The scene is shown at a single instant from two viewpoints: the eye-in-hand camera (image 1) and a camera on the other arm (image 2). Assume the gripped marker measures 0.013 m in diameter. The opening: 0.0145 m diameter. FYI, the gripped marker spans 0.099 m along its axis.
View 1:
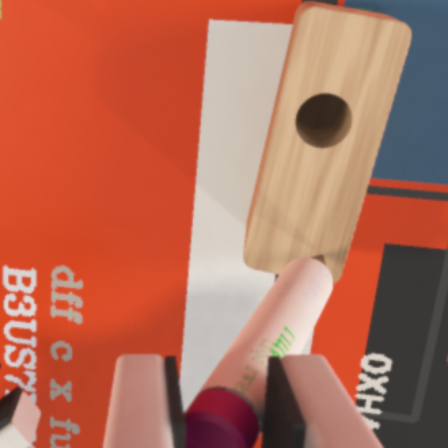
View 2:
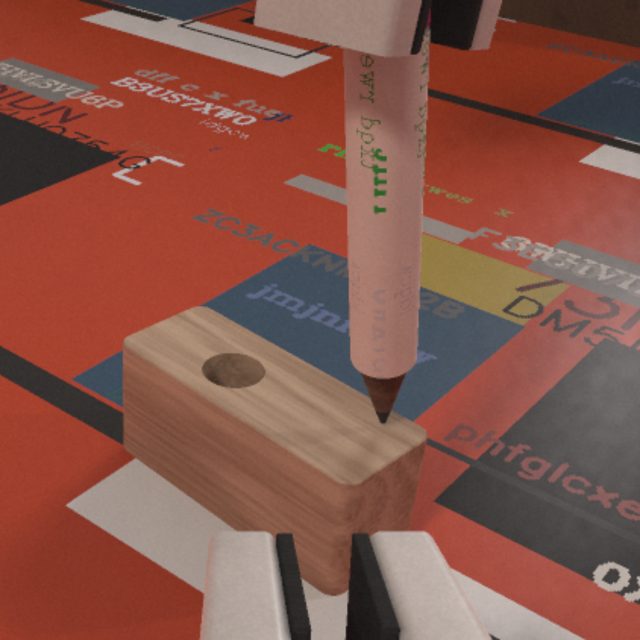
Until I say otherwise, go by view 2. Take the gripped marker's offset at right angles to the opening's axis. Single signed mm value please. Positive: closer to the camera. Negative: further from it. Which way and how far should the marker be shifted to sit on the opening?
-15.8

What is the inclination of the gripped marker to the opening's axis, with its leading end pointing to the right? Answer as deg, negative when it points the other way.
7

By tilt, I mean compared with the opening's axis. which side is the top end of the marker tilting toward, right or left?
left

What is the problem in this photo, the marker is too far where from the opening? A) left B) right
B

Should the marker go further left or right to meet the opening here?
left

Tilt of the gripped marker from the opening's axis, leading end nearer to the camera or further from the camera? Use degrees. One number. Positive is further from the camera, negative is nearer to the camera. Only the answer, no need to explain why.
12

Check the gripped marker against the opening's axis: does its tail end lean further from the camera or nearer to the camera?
nearer
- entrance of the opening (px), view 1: (323, 121)
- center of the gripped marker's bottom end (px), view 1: (321, 256)
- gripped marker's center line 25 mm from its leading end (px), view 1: (302, 289)
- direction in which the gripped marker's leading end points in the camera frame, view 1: [0.41, -0.33, 0.85]
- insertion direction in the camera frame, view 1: [0.18, -0.35, 0.92]
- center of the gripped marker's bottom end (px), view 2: (383, 421)
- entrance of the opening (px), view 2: (233, 370)
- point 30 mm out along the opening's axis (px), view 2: (240, 252)
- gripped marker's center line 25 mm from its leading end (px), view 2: (383, 335)
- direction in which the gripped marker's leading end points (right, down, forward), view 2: [0.13, 0.69, 0.71]
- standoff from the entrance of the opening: 1.5 mm
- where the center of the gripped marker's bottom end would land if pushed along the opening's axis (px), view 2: (382, 427)
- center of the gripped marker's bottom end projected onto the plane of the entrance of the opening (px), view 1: (321, 254)
